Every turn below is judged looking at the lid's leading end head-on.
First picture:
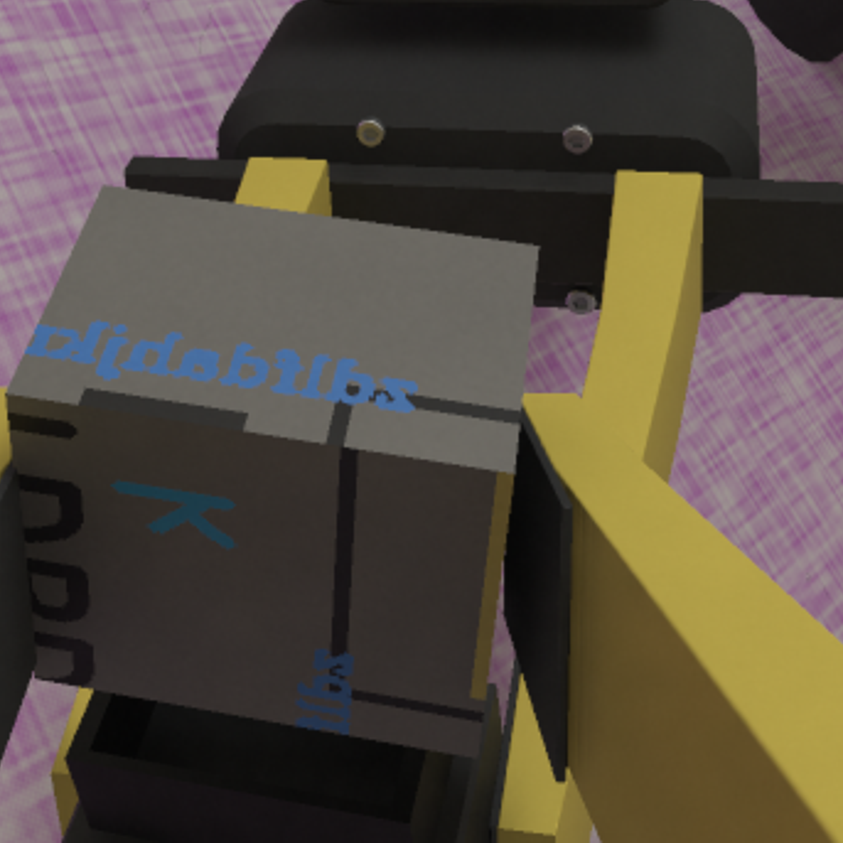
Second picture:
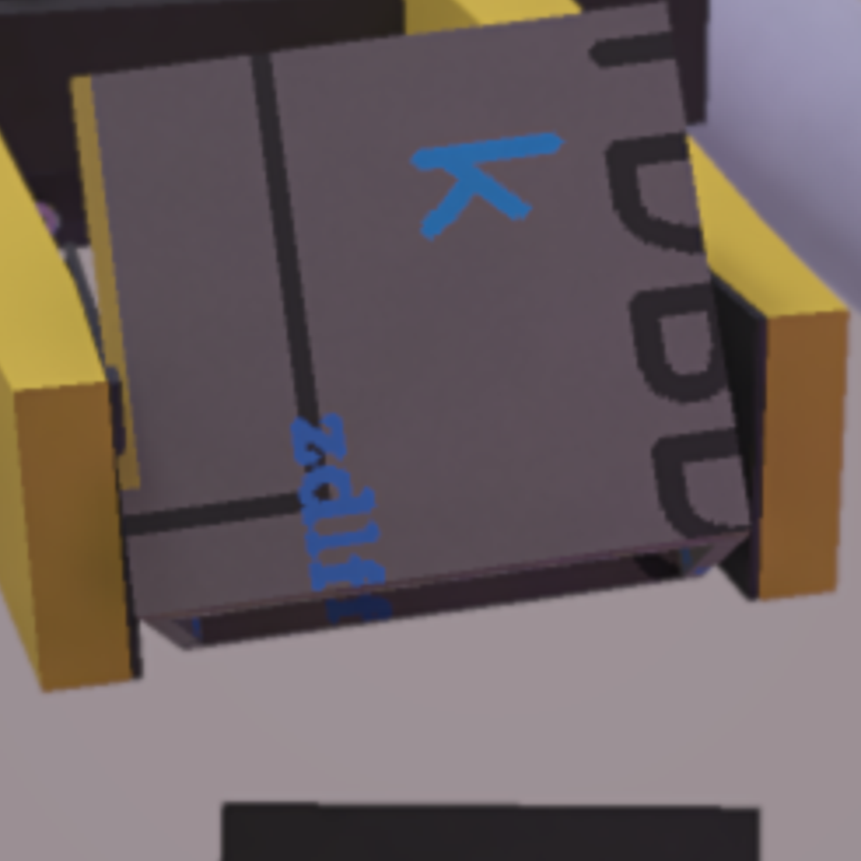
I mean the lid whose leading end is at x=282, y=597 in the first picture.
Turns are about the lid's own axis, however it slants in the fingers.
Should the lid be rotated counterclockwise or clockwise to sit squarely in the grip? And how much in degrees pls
11 degrees clockwise
